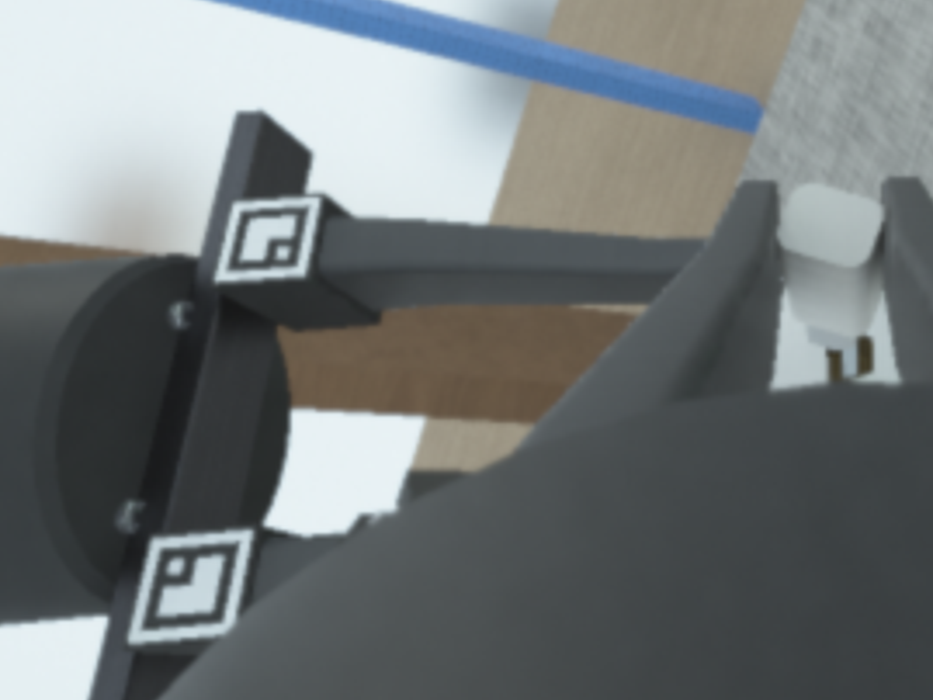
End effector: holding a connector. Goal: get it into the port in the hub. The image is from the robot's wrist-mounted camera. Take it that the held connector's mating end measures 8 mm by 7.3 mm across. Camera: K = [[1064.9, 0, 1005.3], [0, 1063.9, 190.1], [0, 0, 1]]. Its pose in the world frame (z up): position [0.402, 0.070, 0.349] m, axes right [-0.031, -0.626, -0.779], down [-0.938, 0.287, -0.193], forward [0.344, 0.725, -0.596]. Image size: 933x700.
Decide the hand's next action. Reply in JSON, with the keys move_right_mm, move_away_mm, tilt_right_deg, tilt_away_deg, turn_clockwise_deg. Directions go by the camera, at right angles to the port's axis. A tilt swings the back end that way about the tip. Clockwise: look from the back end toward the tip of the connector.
{"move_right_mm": 1.8, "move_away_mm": -2.3, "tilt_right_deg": 1, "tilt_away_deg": -2, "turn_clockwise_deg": -21}

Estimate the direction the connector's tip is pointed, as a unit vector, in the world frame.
[-0.13, 0.84, -0.53]

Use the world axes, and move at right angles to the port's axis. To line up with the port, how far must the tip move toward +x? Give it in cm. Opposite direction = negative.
-0.2

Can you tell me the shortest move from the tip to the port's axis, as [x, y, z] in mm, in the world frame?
[-2.2, -1.2, -1.5]

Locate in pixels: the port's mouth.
(850, 355)

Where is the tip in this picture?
(838, 326)

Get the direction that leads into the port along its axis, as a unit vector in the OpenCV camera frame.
[-0.13, 0.44, 0.89]

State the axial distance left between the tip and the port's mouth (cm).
0.8 cm

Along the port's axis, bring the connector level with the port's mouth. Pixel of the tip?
(839, 342)

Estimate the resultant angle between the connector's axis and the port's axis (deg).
2°
